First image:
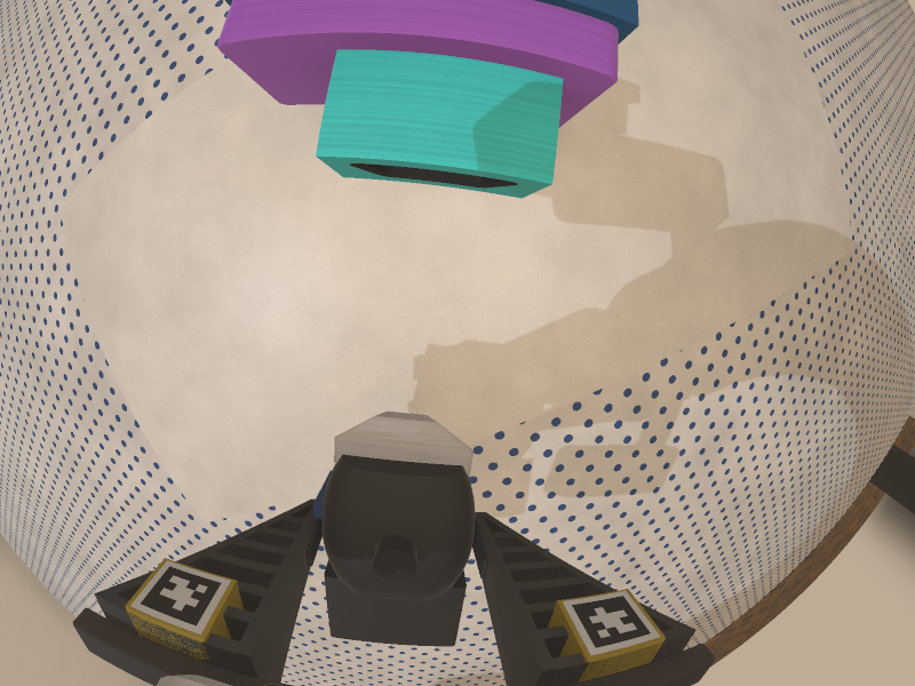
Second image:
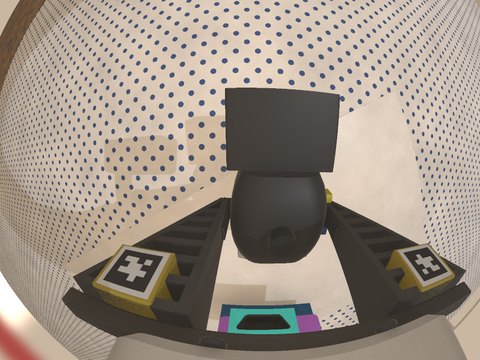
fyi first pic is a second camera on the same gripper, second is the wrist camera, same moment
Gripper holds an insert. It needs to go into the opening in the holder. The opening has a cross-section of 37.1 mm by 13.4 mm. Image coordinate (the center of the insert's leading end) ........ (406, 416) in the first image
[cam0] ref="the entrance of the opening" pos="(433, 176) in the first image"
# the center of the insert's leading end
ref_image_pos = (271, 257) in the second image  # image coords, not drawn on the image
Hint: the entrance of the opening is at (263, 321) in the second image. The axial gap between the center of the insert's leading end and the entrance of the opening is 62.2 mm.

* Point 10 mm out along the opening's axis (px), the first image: (428, 216)
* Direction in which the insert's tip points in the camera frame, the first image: [0.11, -0.99, -0.10]
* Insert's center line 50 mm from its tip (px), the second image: (279, 174)
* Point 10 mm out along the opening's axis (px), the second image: (264, 314)
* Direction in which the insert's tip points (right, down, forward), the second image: [0.01, 0.93, 0.37]
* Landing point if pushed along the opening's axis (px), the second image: (263, 322)
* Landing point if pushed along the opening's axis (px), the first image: (433, 176)

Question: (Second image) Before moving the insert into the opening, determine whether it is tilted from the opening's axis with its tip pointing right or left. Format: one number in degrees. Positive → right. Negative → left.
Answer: -1

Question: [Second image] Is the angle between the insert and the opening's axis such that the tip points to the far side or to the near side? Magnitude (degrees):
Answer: Far side, 9°
